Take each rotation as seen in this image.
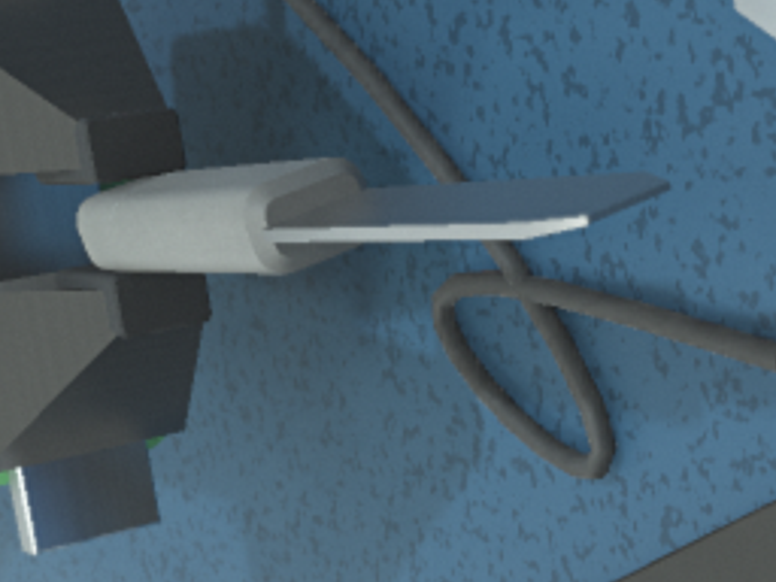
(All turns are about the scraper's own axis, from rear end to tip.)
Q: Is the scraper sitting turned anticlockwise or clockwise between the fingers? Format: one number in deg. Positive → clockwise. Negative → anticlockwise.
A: -11
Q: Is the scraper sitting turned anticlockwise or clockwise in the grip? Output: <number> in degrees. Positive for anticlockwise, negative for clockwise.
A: +11
